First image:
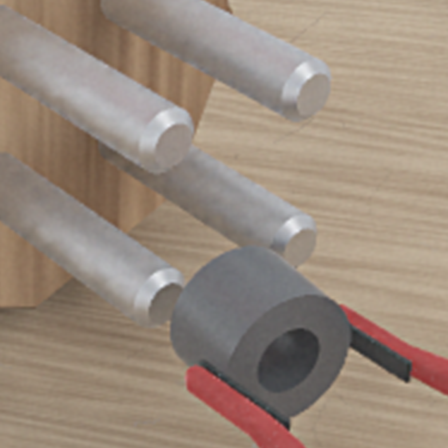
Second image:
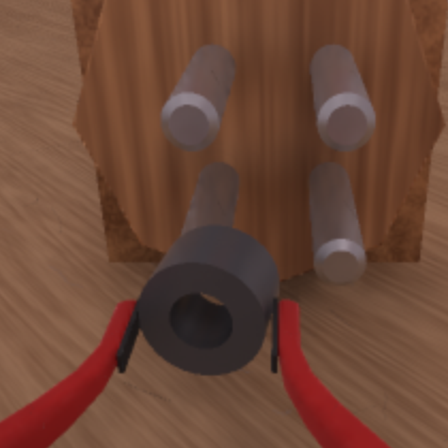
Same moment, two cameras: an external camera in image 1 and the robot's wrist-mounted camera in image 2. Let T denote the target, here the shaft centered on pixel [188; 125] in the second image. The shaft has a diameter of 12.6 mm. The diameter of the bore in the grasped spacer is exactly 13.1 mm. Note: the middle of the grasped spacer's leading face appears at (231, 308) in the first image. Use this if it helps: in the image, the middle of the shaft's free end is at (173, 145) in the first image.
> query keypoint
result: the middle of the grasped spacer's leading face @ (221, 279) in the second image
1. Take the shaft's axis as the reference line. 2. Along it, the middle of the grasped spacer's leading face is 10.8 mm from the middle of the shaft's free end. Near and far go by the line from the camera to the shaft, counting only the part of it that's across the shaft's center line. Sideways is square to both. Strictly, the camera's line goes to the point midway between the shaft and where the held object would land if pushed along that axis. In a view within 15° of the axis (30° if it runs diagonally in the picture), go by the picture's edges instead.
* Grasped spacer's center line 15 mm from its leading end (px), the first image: (277, 350)
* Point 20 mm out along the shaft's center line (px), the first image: (248, 191)
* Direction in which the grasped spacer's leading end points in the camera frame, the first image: [-0.44, -0.43, 0.79]
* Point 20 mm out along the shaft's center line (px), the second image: (175, 155)
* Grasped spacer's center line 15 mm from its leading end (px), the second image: (205, 313)
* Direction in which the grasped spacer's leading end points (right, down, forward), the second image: [0.14, -0.51, 0.85]
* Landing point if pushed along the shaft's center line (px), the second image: (225, 258)
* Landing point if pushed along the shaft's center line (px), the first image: (193, 282)
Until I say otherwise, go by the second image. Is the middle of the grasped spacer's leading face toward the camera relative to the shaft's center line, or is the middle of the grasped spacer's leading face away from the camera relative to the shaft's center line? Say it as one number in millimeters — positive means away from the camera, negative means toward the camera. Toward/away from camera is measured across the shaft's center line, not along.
28
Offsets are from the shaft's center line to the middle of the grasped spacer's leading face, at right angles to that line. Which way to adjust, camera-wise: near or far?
Near.
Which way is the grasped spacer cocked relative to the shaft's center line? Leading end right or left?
Right
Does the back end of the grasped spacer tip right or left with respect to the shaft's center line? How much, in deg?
Left, 8 degrees
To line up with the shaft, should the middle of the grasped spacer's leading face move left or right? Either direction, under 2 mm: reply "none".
Left
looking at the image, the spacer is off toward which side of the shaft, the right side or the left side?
the right side
